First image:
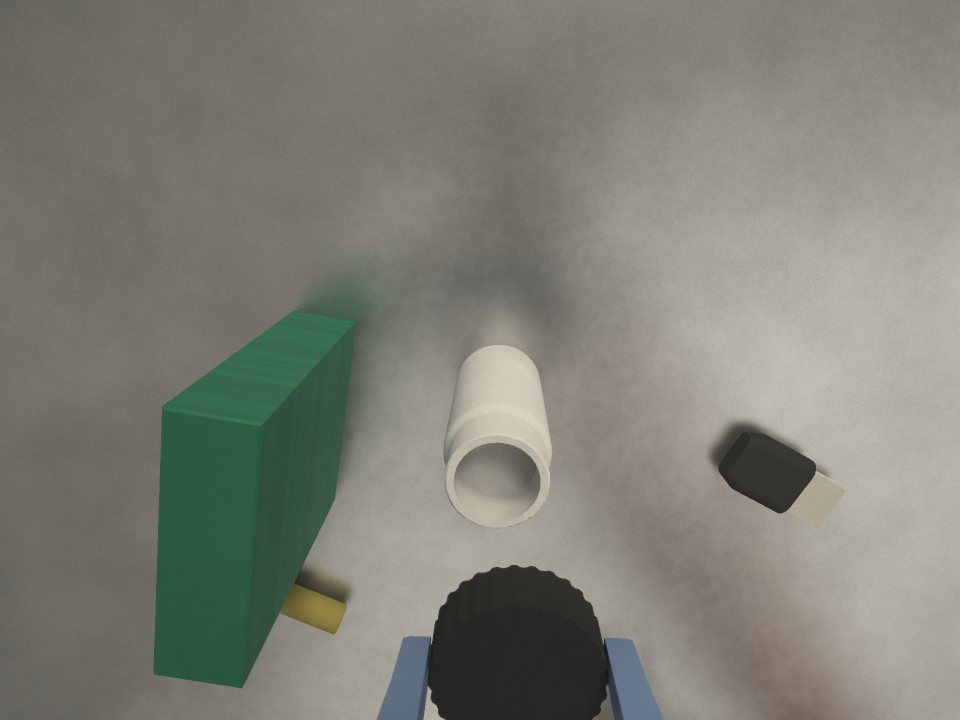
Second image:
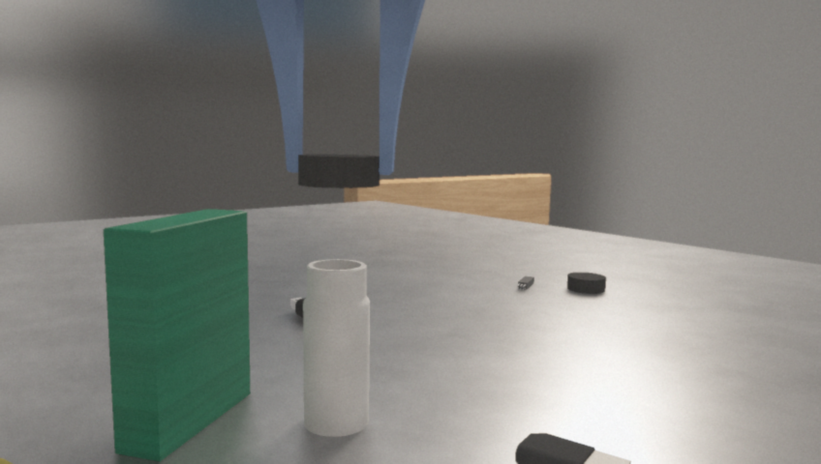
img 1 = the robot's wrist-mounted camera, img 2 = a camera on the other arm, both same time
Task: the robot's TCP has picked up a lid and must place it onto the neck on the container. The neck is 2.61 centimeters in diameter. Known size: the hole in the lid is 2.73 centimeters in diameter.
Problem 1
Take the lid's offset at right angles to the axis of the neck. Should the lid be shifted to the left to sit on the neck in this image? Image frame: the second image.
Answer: Yes
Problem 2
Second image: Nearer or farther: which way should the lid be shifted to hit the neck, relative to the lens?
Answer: Farther
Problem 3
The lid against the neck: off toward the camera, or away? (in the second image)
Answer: toward the camera
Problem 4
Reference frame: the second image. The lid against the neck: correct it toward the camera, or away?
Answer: away
